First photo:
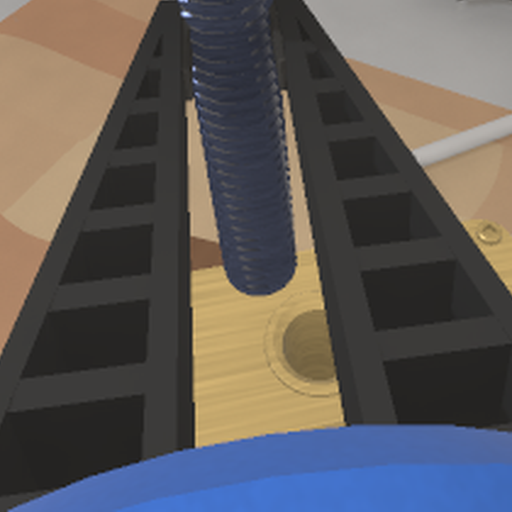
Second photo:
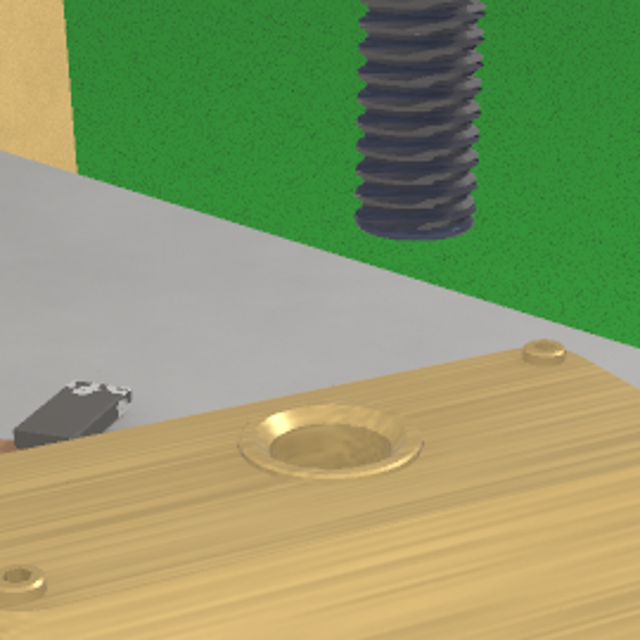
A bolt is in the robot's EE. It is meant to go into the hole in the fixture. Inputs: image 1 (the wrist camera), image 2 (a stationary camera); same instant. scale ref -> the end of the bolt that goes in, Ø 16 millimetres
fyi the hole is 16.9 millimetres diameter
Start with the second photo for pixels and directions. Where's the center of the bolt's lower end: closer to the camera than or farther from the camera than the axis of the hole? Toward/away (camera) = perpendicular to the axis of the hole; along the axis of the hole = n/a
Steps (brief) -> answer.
The second photo: tip at (414,225), hole at (330,435)
The first photo: tip at (260,264), hole at (318,338)
Let g be the gap along the axis, d the offset away from the second photo's camera, and s the offset to the right in the second photo
s ≈ 10.8 mm
In the second photo it looks 27.0 mm out along the axis: 0.91 g + 0.42 d - 0.01 s = 27.0
In the first photo it looks 14.0 mm out along the axis: 0.53 g - 0.81 d + 0.26 s = 14.0
Solving: g = 27.8 mm, d = 4.4 mm
Final answer: Farther
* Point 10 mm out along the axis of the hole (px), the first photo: (317,311)
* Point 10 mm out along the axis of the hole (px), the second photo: (330,366)
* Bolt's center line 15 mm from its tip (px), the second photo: (418,107)
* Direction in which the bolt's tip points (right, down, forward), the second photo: [0.01, 0.89, 0.46]
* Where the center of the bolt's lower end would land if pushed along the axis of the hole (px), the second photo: (409,422)
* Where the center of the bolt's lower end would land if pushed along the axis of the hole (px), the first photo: (268,342)
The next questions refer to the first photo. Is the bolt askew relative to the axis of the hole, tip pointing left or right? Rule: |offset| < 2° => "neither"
neither
